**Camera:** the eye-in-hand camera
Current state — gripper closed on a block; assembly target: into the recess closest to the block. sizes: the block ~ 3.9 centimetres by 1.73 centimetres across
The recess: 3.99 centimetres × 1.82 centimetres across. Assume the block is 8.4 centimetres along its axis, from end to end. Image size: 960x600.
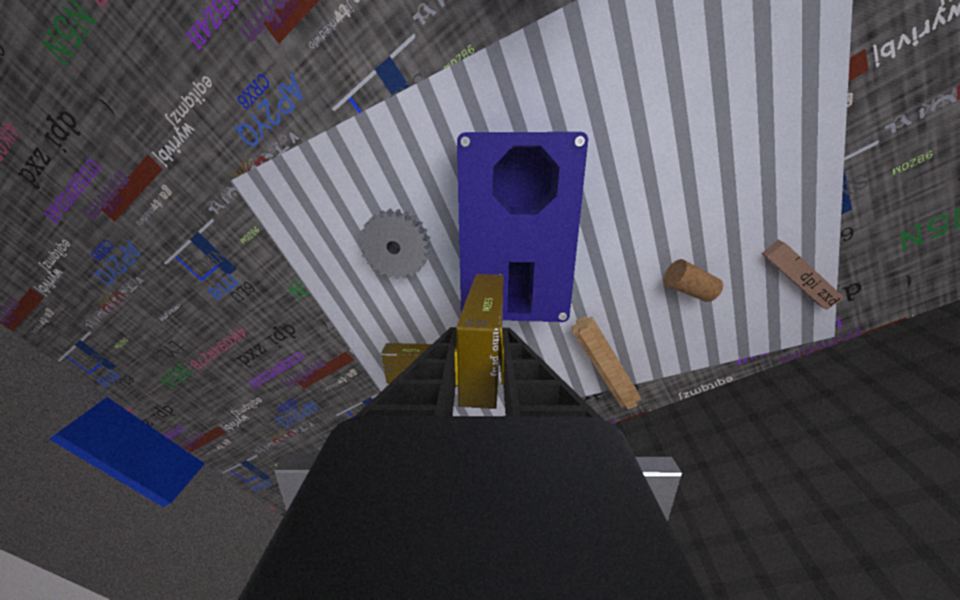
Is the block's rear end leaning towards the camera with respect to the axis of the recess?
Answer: Yes
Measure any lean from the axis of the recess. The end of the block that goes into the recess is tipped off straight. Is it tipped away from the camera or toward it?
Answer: away
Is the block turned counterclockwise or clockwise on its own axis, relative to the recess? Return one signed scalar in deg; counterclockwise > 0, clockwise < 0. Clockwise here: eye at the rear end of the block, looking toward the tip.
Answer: 0
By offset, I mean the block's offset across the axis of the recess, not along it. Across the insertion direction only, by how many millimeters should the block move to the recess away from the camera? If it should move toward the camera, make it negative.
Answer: +1 mm
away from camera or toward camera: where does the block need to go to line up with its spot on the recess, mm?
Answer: away from camera, 1 mm
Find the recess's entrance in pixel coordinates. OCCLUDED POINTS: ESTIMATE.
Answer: (520, 288)
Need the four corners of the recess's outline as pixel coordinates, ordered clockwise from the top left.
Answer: (508, 261), (534, 262), (531, 313), (507, 312)
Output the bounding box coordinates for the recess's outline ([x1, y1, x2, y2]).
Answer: [507, 261, 534, 313]
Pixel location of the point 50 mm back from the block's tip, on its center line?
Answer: (483, 336)
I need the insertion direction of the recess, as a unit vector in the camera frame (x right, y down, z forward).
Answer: [0.07, -0.38, 0.92]
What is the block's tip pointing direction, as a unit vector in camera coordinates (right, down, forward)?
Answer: [0.09, -0.33, 0.94]
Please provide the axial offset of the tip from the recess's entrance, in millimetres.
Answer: 32 mm
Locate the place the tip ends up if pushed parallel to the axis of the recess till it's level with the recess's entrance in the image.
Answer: (491, 286)
